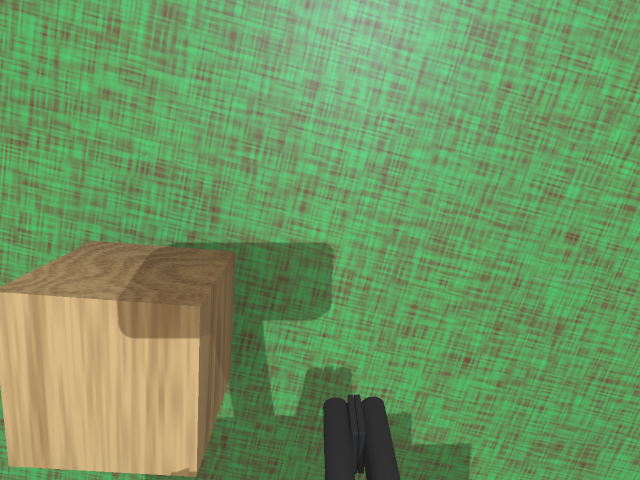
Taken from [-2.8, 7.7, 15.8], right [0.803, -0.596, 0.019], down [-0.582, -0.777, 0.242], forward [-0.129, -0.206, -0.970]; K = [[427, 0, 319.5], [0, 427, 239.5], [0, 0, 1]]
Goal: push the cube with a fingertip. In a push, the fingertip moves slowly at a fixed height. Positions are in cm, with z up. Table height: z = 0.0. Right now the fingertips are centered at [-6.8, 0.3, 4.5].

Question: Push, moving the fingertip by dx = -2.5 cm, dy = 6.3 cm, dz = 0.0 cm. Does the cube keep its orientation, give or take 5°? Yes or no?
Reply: No

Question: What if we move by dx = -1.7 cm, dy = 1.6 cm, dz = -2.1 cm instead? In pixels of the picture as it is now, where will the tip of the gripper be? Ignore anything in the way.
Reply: [280, 369]

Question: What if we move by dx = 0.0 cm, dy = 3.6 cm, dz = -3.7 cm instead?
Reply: [287, 283]
